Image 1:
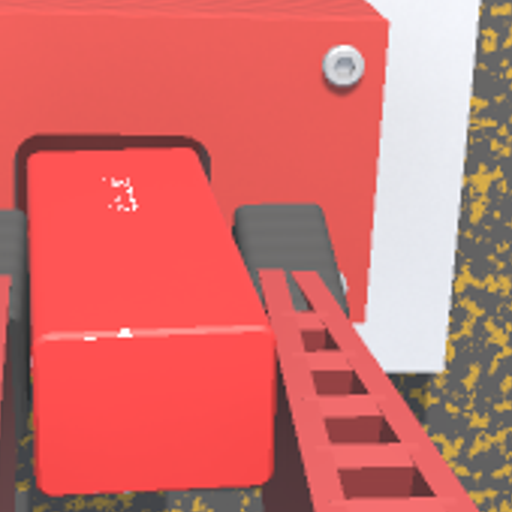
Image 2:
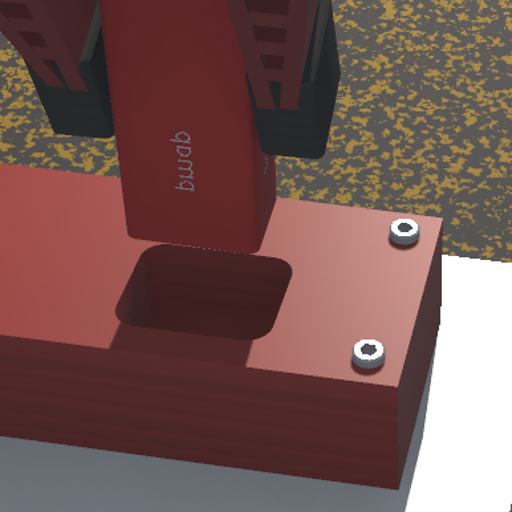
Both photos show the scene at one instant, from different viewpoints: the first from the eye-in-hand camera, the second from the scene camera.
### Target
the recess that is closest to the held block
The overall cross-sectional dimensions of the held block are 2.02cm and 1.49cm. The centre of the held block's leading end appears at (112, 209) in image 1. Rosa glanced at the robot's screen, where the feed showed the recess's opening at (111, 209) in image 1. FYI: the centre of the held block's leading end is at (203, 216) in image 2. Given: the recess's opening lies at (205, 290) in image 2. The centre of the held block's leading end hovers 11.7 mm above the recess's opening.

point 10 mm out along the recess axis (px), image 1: (113, 236)
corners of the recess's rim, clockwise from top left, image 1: (14, 132), (212, 136), (205, 282), (12, 279)
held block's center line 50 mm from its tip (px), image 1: (154, 407)
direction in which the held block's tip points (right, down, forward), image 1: [-0.07, -0.27, 0.96]
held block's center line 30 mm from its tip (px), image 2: (191, 49)
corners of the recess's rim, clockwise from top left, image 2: (147, 241), (297, 260), (267, 343), (108, 322)
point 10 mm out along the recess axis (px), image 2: (198, 241)
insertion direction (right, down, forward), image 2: [-0.05, 0.70, 0.72]
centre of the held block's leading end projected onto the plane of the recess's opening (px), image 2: (210, 274)
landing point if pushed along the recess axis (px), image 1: (110, 179)
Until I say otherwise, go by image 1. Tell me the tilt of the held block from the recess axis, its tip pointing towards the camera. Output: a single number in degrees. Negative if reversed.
0
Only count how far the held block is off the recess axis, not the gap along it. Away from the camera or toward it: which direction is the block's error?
Toward the camera.
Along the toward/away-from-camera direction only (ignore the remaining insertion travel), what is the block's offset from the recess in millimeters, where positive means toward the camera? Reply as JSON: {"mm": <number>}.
{"mm": 4.0}
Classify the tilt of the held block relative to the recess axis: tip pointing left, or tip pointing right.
left
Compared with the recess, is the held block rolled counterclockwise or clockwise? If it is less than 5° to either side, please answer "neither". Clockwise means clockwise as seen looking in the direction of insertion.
neither
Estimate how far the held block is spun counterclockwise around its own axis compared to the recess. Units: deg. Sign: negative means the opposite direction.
2
